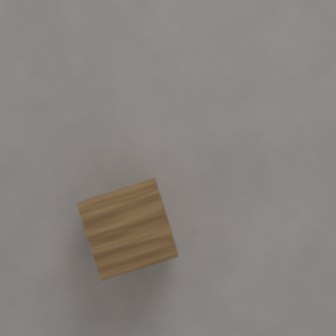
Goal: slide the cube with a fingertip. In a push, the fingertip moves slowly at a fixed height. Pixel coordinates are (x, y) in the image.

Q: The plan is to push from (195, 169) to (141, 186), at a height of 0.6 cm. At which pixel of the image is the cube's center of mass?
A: (130, 225)

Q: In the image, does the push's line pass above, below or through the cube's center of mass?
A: Above it

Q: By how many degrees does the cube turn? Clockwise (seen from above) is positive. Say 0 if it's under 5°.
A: -27
